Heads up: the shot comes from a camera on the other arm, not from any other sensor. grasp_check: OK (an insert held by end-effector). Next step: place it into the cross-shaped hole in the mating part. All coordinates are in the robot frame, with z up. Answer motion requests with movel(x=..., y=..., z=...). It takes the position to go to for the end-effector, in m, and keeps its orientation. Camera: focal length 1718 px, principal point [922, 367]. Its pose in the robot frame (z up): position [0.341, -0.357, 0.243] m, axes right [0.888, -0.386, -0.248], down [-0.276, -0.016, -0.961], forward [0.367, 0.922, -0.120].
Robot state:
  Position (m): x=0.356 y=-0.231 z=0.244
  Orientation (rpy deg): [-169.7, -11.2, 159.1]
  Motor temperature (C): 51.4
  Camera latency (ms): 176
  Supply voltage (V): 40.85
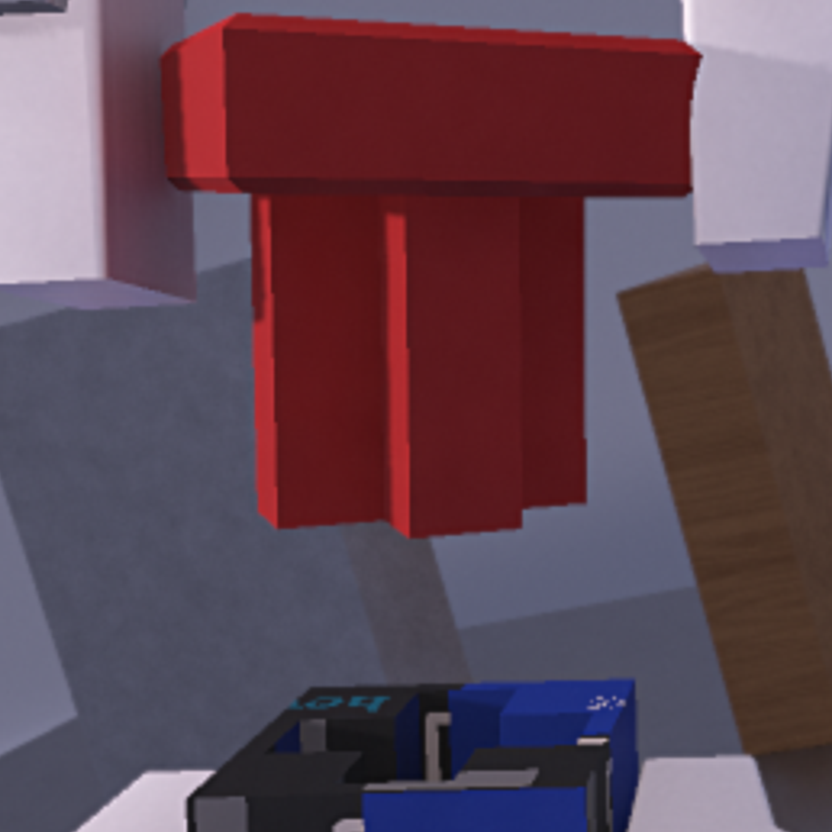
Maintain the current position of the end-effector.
movel(x=0.356, y=-0.231, z=0.244)
